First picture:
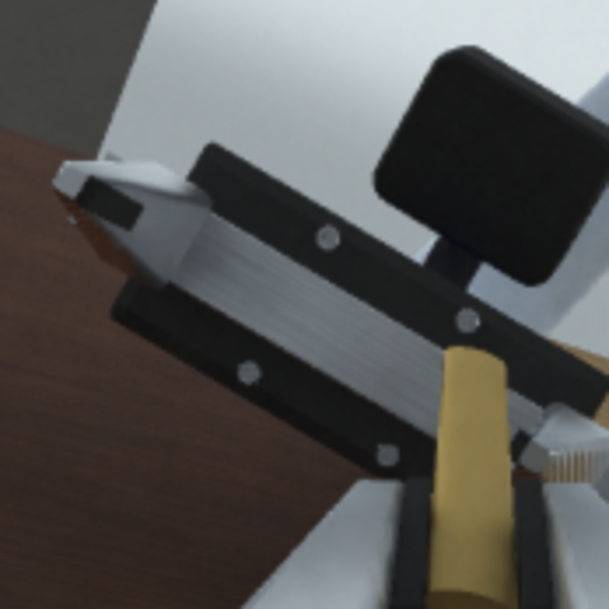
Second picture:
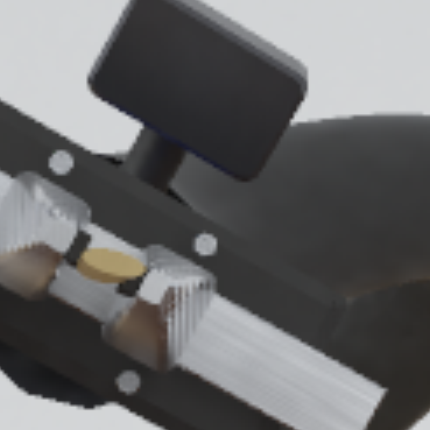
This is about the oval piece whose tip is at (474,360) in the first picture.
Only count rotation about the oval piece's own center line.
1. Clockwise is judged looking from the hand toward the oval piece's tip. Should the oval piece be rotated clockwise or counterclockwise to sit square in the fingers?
Counterclockwise
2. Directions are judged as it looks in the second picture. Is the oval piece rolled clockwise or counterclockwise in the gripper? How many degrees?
Counterclockwise, 15 deg
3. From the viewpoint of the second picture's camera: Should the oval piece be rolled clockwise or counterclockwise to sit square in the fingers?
Clockwise
